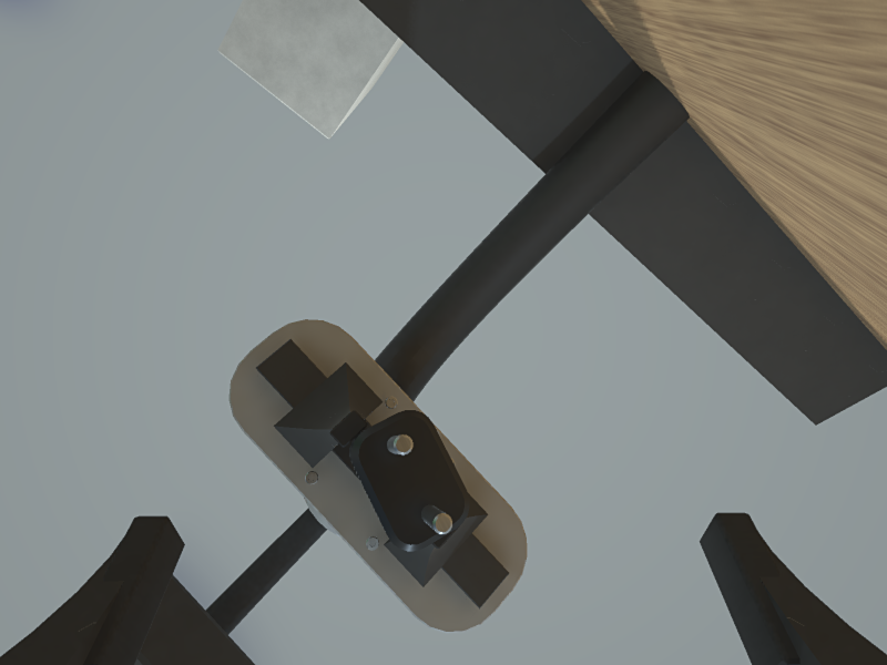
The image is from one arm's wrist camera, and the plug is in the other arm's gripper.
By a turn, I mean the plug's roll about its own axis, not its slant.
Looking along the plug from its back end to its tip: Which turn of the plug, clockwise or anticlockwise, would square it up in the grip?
clockwise
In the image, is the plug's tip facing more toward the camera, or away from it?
toward
